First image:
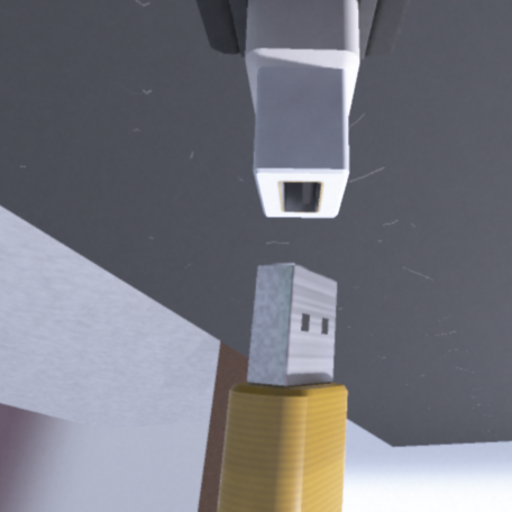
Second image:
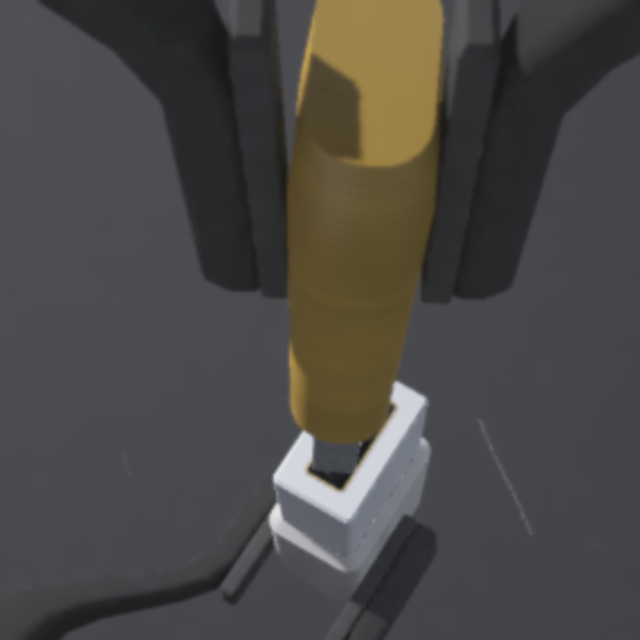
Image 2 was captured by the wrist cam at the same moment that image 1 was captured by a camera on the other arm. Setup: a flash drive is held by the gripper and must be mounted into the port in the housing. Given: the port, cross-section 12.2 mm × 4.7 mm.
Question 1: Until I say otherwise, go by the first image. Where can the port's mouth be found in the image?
(300, 198)
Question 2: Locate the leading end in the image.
(300, 272)
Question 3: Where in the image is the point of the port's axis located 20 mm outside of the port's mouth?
(298, 365)
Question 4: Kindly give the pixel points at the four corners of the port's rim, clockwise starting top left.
(280, 181), (321, 181), (317, 212), (283, 211)
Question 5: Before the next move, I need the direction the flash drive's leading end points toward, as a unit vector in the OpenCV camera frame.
[0.06, -0.96, 0.29]
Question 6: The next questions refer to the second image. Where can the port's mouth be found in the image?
(351, 438)
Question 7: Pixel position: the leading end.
(338, 418)
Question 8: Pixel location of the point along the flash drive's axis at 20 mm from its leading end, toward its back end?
(348, 318)
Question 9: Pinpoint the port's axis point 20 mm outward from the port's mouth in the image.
(352, 349)
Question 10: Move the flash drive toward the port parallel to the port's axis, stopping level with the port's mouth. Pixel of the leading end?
(339, 456)
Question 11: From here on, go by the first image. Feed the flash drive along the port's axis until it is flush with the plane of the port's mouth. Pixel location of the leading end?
(301, 191)
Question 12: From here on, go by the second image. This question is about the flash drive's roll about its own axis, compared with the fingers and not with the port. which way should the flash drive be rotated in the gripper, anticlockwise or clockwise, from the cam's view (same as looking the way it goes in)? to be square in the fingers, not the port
anticlockwise
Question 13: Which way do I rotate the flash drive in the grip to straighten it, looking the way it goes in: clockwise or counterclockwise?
counterclockwise
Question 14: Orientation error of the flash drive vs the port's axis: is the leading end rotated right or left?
left
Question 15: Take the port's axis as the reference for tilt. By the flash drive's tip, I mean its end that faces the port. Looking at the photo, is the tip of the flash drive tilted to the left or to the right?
To the left.
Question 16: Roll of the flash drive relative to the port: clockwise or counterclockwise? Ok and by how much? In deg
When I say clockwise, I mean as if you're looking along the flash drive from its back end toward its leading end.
26° counterclockwise
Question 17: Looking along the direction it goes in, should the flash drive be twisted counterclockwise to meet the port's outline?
No.
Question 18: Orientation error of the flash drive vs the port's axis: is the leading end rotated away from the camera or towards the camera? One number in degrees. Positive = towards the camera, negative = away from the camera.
-2
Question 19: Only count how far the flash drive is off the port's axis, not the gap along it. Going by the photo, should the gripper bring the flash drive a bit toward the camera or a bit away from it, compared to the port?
A bit away from the camera, 2.2 mm.
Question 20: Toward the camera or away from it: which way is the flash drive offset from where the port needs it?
Toward
